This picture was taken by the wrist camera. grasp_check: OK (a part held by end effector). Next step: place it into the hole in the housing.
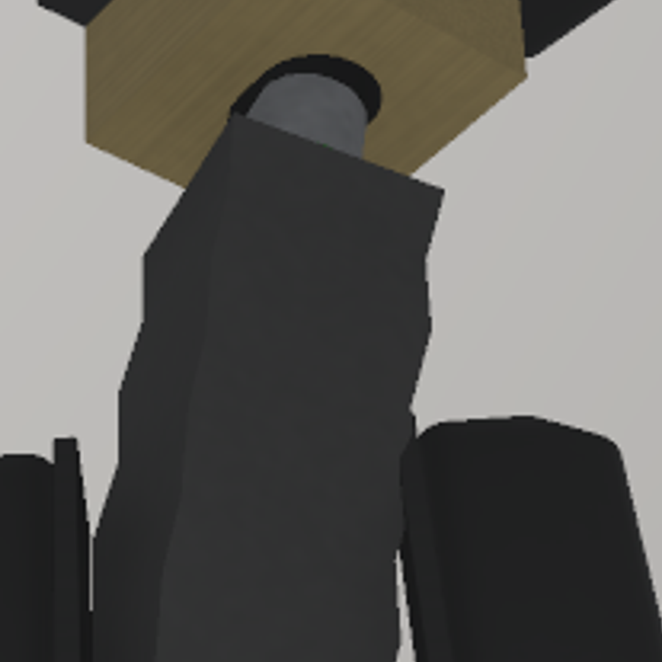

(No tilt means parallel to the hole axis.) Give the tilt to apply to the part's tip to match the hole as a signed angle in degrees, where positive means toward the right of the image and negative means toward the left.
-8°

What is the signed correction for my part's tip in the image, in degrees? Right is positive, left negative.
-8°

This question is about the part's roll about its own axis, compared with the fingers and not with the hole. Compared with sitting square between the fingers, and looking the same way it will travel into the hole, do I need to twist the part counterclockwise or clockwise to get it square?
counterclockwise

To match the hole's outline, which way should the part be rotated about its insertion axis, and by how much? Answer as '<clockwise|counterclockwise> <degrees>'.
clockwise 15

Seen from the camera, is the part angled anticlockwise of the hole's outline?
Yes
